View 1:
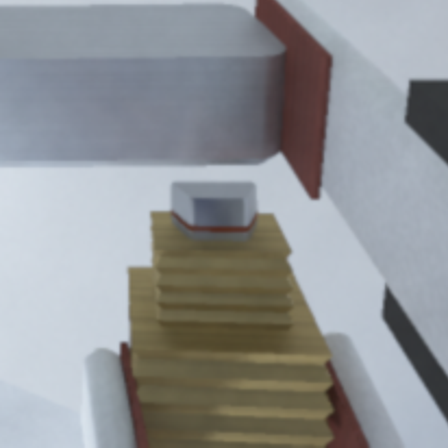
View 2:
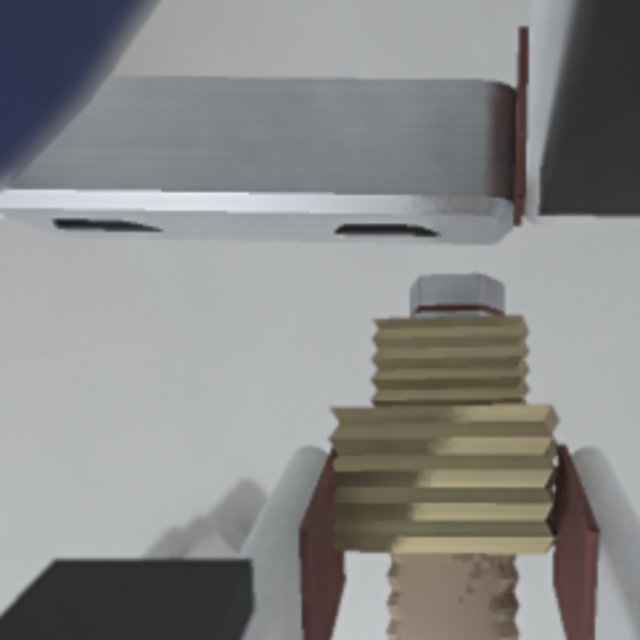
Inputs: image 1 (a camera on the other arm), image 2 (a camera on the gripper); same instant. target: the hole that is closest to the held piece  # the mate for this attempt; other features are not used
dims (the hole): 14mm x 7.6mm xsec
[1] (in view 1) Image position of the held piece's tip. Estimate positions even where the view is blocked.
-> (215, 189)
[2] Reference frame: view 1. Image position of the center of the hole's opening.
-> (144, 130)
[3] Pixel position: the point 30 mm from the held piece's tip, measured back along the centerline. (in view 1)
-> (220, 389)
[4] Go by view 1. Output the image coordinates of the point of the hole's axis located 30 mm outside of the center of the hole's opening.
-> (141, 311)
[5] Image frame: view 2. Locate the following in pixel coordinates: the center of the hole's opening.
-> (384, 230)
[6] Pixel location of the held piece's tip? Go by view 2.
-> (454, 279)
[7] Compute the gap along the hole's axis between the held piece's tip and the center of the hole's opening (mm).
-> 7.0 mm
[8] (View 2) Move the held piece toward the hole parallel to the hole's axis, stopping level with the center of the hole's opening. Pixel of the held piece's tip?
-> (455, 225)
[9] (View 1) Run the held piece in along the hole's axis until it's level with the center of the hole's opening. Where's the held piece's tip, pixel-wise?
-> (217, 143)
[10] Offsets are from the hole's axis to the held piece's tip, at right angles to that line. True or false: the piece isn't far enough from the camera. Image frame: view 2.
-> True
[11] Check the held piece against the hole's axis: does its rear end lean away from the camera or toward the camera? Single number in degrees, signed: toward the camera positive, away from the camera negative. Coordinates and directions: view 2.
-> 7
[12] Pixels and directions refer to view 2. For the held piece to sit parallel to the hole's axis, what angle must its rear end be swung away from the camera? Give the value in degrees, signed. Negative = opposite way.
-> 7
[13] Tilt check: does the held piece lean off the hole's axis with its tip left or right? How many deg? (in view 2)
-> Left, 1°
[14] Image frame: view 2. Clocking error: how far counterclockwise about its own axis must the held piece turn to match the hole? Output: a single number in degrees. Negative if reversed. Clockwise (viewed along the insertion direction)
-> -6
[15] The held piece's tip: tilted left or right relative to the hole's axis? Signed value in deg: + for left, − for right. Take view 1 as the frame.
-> 3
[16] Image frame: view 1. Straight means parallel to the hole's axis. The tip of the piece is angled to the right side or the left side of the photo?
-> It is angled to the left side.
